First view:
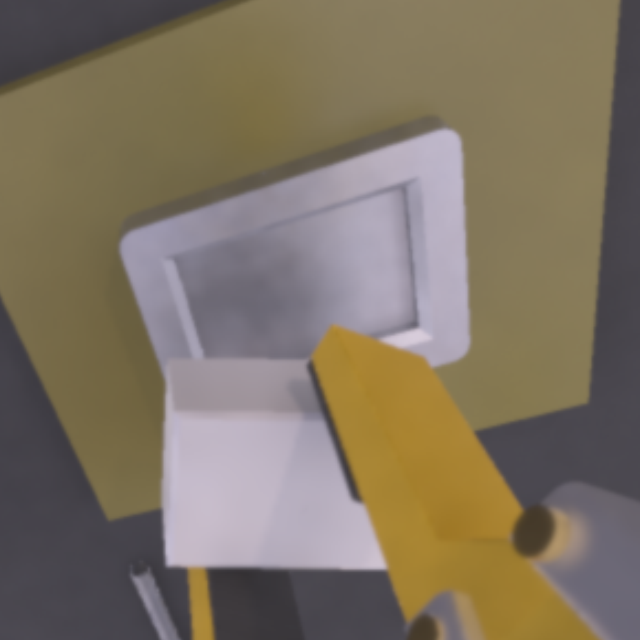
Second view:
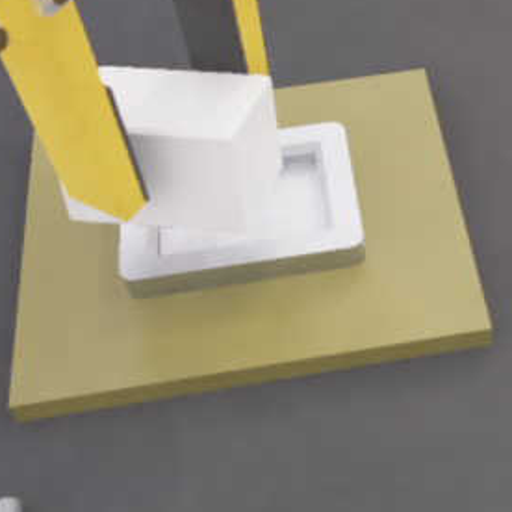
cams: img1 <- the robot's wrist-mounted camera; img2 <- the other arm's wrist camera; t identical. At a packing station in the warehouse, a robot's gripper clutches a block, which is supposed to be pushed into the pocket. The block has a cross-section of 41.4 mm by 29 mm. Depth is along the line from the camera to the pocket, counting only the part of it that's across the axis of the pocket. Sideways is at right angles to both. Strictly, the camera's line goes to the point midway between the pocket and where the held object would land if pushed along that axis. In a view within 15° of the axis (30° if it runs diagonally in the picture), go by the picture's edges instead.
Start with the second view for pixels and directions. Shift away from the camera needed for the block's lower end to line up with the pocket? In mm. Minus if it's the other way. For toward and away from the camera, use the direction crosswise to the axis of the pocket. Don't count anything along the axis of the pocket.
13.2
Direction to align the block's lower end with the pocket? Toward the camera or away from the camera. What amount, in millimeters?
away, 13.2 mm
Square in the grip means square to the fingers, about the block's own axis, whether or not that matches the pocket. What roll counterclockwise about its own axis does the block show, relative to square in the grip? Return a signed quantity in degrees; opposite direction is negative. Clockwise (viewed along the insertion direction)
21
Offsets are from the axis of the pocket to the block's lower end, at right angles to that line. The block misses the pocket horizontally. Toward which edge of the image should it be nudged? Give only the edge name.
right
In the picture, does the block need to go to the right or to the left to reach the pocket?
It needs to go to the right.
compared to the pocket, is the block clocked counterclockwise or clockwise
clockwise
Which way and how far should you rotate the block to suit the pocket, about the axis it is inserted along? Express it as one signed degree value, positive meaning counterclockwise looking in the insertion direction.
+19°
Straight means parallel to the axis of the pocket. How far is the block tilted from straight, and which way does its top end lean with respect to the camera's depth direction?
12 degrees, top end away from the camera
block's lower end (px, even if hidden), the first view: (274, 430)
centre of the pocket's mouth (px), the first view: (302, 300)
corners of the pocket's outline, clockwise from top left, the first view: (174, 264), (409, 191), (422, 333), (213, 390)
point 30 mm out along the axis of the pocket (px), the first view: (336, 390)
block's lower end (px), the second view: (180, 194)
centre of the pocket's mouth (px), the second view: (238, 196)
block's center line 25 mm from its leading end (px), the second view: (161, 99)
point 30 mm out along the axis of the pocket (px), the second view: (214, 105)
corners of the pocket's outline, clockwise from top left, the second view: (155, 169), (313, 146), (325, 224), (155, 250)
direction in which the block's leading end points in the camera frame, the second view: [0.01, 0.79, 0.62]
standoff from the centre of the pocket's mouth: 17.4 mm
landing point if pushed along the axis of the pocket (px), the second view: (196, 244)
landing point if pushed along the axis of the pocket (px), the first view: (260, 378)
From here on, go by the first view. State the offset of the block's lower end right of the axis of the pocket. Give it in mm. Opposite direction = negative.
-12.0
